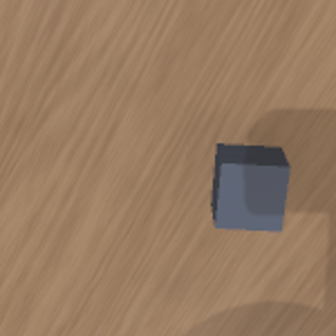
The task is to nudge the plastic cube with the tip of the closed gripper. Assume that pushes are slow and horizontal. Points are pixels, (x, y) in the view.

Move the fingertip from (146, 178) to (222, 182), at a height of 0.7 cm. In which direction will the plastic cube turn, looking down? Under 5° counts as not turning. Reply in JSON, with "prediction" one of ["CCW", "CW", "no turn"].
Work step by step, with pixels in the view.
In the view, it goes mostly right.
The center of mass is at (248, 187). Projected to the push's height, it's at (247, 182).
The push's line passes through the center of mass.
Pushing right, through the center of mass, slides it with almost no turn.
Answer: {"prediction": "no turn"}
